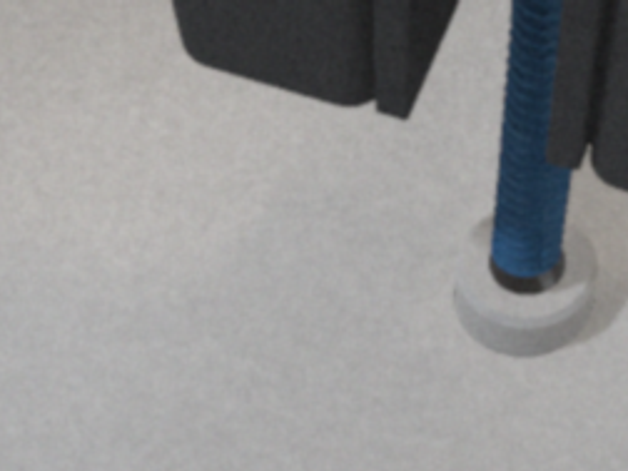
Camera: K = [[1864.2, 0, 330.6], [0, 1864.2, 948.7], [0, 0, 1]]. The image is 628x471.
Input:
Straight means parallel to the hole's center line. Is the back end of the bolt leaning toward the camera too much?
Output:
No

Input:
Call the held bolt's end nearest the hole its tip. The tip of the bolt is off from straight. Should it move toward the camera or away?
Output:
away

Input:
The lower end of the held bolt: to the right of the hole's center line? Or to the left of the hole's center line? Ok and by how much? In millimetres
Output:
Left, 0.1 mm

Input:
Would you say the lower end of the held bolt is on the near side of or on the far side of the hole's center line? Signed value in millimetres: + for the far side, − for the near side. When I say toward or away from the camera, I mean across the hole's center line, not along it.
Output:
-0.6

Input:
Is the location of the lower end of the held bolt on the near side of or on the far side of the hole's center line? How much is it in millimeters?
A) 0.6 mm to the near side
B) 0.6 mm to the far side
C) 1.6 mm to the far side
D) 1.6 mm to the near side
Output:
A
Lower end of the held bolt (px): (525, 251)
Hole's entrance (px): (527, 261)
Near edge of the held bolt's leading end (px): (522, 278)
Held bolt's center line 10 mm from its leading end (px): (542, 103)
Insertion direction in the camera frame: [0.04, 0.27, 0.96]
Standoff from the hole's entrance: 1.8 mm
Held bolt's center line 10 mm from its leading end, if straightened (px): (538, 123)
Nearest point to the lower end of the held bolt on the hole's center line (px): (529, 241)
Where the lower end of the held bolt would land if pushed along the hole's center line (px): (523, 271)
